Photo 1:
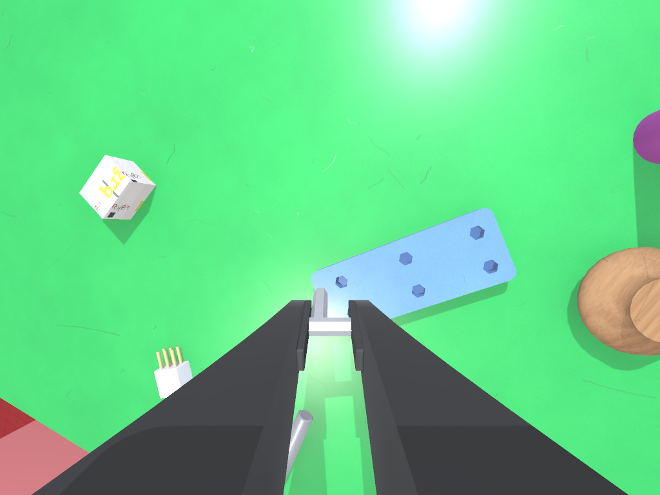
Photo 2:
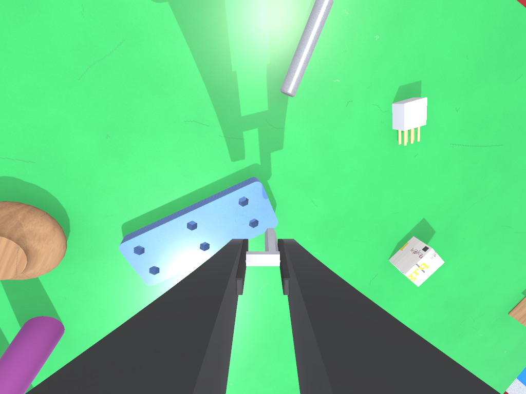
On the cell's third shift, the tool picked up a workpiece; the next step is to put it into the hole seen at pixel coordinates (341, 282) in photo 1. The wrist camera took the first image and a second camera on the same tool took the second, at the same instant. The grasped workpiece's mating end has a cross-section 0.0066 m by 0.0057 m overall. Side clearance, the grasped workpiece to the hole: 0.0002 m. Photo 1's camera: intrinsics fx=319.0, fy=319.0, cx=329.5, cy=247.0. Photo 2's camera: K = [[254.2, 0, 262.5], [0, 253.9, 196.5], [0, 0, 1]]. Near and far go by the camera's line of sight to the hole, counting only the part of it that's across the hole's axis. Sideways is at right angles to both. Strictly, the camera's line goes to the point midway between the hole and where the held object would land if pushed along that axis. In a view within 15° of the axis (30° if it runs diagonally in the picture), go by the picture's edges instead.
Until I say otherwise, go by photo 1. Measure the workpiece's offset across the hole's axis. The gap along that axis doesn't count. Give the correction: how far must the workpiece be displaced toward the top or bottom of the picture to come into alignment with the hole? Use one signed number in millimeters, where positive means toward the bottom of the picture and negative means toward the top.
-2.4 mm

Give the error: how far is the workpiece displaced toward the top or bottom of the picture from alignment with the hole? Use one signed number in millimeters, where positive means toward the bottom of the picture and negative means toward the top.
+2.4 mm

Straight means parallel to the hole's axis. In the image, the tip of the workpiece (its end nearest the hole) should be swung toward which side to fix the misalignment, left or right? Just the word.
right

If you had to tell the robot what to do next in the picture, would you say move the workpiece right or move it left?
I'd say move it right.

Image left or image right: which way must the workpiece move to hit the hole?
Image right

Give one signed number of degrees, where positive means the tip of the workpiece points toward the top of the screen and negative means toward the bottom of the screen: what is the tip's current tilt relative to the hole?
9

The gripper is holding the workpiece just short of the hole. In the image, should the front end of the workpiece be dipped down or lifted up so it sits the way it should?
down

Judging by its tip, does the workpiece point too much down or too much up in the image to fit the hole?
up

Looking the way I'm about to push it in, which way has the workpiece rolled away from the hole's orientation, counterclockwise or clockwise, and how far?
Clockwise, 23°.

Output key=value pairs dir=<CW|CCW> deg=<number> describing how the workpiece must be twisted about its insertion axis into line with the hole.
dir=CCW deg=23

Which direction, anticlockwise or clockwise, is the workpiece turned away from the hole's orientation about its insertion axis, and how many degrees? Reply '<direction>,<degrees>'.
clockwise,23
